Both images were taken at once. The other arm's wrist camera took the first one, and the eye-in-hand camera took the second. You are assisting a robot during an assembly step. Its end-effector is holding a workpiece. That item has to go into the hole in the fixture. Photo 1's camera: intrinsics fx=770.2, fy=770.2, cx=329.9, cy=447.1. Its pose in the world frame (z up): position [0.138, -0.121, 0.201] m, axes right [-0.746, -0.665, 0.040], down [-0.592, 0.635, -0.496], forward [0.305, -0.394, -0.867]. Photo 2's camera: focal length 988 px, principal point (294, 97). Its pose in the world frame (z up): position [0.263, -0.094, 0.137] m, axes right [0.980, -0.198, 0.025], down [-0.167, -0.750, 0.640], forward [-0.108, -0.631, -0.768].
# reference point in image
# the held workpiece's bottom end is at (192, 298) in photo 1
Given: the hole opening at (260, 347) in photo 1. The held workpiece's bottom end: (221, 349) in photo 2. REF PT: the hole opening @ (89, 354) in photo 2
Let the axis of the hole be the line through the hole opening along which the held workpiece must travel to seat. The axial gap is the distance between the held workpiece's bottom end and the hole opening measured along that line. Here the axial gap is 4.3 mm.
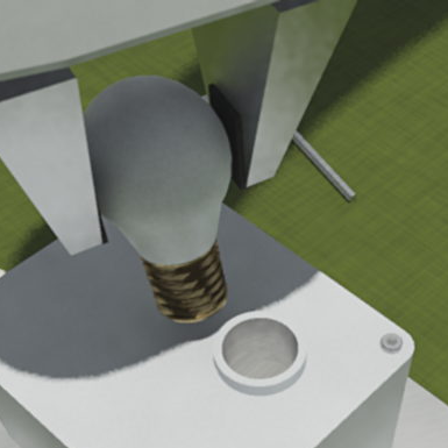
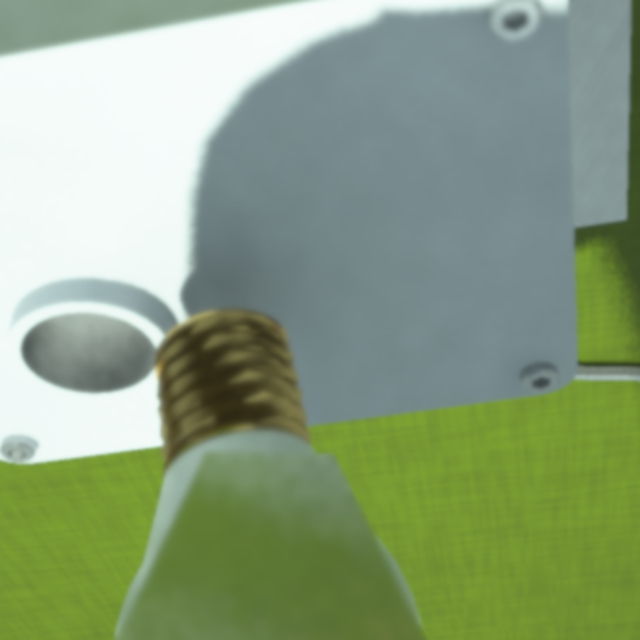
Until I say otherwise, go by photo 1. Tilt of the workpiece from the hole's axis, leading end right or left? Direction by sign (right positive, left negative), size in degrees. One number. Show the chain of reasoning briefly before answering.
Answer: Leading end at (192, 298)
50 mm back along its center line: (134, 87)
If it were straight, that would be at (159, 107)
The difference has a component of 23.8 px left
At about 5.79 px/mm, that's 23.8 / 5.79 = 4.1 mm
Its tail end leans asin(4.1 / 50) = 5° that way, so its leading end points right
Final answer: 5

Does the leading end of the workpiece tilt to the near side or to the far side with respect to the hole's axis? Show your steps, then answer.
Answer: If it were straight, the workpiece would be seen about 41° from end-on
It's seen about 49° from end-on
Its tail end leans 49 - 41 = 8° to the far side, so its leading end points to the near side
Final answer: Near side

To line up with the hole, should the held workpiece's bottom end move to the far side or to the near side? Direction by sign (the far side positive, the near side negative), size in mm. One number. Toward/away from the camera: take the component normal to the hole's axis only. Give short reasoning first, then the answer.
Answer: Photo 1: leading end at (192, 298), hole at (260, 347)
Photo 2: leading end at (221, 349), hole at (89, 354)
Let g be the gap along the axis, d the offset away from photo 1's camera, and s the offset to the right in photo 1
s ≈ -13.9 mm
In photo 1 it looks 11.9 mm out along the axis: 0.6 g + 0.79 d + 0.05 s = 11.9
In photo 2 it looks 15.7 mm across the axis (right is positive): 0.97 d - 0.25 s = 15.7
Solving: g = 4.4 mm, d = 12.6 mm
Final answer: -12.6
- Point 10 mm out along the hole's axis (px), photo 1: (258, 319)
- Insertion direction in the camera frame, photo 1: [-0.04, 0.50, 0.87]
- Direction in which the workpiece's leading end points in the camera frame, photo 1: [0.06, 0.60, 0.80]
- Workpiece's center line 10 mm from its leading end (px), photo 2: (232, 420)
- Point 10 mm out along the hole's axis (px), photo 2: (78, 423)
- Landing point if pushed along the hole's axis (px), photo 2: (222, 320)
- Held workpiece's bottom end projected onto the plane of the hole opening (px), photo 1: (194, 311)
